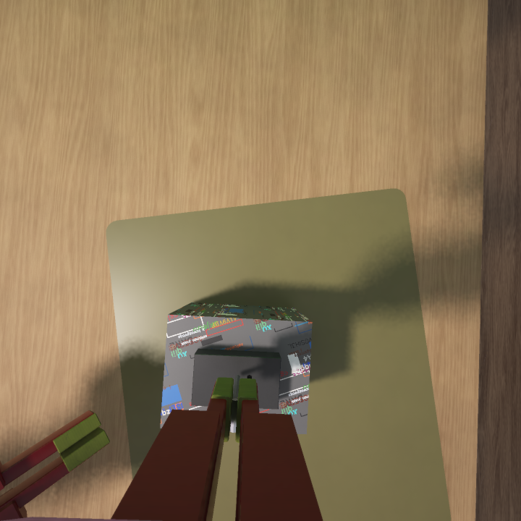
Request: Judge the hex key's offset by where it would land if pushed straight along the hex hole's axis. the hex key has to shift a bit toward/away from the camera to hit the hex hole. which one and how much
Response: away, 2 mm
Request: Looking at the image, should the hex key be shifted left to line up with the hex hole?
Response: No
